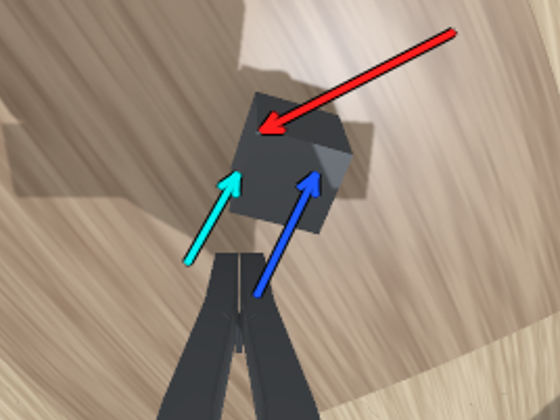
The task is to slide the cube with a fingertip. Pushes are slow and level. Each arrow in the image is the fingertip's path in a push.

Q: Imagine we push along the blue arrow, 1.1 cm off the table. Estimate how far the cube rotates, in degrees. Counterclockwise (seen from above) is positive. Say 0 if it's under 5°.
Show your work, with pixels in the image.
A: The push goes from (257, 294) to (315, 175).
In the image, it goes mostly up.
The center of mass is at (286, 161).
The push's line passes right of the center of mass.
Pushing up, right of the center of mass, turns it counterclockwise.
Answer: 25
